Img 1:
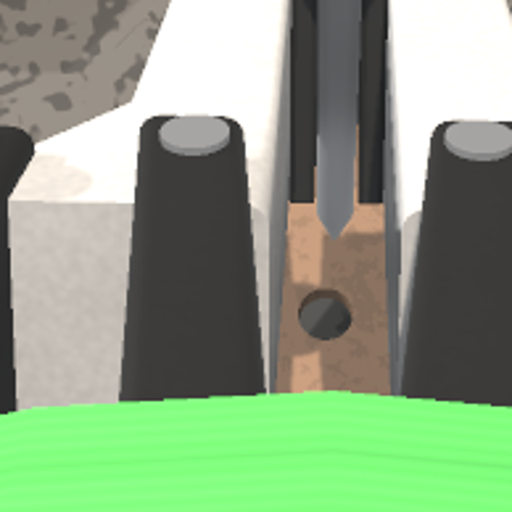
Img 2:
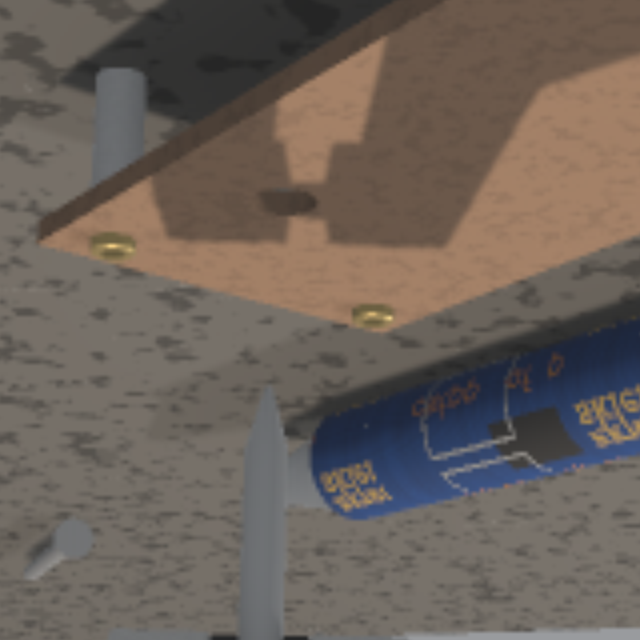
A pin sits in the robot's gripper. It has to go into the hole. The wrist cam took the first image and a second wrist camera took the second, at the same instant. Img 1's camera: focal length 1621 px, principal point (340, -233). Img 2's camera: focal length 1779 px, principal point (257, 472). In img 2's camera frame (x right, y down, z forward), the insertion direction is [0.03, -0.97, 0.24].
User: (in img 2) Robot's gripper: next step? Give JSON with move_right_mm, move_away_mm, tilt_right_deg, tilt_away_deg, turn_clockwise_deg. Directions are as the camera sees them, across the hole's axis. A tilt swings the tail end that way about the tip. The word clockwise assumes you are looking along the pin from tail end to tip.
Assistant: {"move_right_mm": 0.8, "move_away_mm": 0.0, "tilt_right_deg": 0, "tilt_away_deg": 0, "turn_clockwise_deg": 0}

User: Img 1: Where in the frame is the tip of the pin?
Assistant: (334, 237)

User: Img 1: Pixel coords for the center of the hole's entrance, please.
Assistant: (325, 313)

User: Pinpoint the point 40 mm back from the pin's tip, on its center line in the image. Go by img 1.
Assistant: (339, 17)

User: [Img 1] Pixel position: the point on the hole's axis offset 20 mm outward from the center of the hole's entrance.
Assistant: (326, 226)

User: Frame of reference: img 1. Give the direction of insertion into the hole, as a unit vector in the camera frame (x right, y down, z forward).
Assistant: [-0.01, 0.71, 0.71]

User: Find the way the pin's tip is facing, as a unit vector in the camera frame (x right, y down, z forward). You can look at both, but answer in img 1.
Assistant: [-0.02, 0.70, 0.71]

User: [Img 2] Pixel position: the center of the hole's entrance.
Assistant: (283, 202)

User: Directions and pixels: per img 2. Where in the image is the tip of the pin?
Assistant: (268, 387)

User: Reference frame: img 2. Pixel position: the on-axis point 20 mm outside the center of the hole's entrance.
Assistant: (277, 412)

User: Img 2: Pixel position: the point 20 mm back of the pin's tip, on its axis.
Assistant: (261, 608)

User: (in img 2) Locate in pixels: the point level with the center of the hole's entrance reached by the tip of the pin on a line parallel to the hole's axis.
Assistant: (274, 202)

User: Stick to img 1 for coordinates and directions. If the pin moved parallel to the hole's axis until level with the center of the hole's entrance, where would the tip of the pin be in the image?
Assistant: (332, 313)
